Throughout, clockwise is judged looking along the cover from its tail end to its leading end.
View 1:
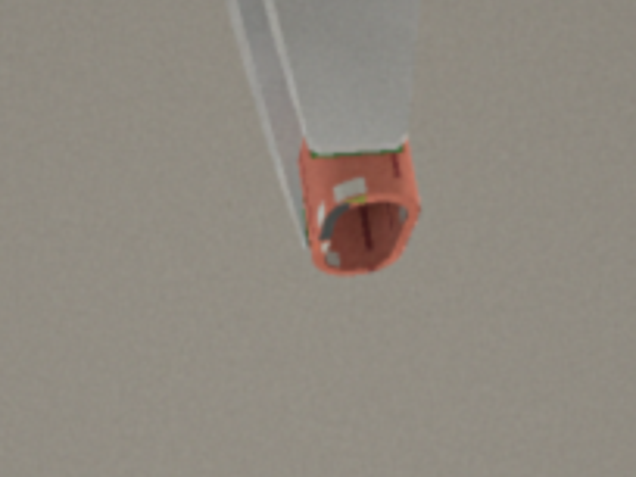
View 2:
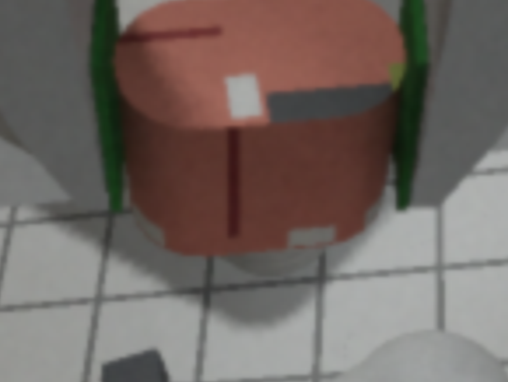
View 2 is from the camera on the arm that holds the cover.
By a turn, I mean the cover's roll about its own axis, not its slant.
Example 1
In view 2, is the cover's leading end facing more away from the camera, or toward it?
away

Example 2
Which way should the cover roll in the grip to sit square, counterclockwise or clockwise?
clockwise
